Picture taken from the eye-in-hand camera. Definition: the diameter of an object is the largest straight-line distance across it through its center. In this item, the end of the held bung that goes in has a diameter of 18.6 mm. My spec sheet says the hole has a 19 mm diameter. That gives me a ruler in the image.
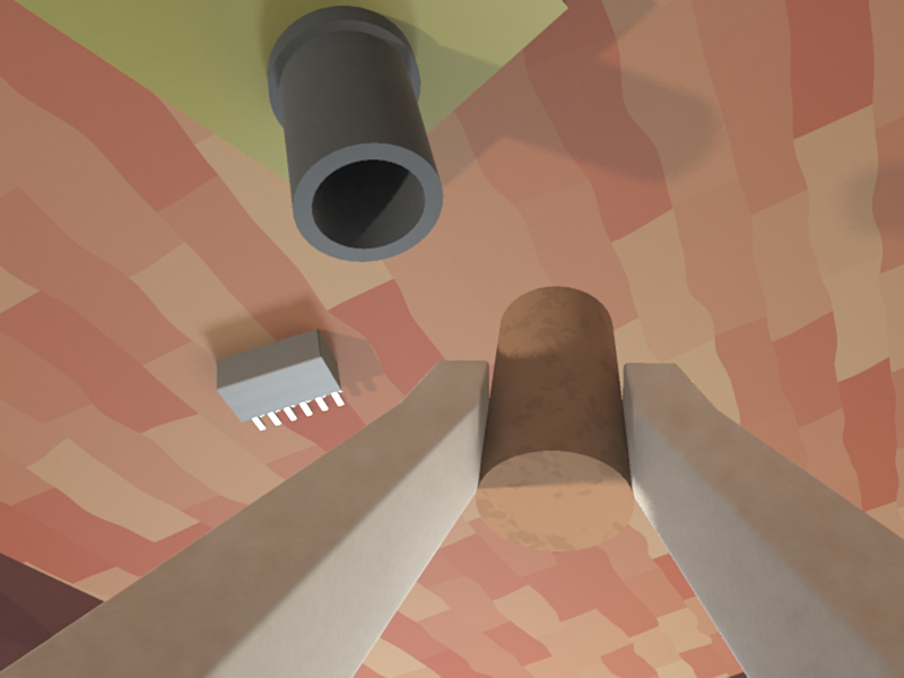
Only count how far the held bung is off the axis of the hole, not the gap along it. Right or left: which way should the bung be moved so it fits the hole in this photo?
left
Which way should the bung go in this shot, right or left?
It should go left.
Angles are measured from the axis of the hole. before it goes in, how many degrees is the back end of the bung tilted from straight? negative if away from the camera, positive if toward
+11°
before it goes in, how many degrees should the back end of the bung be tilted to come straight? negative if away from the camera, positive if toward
-11°
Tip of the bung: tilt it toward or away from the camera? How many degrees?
Toward, 11°
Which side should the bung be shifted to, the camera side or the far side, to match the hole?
The camera side, 10 mm.
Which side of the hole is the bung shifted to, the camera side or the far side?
The far side, 10 mm.
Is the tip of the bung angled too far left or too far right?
Too far right
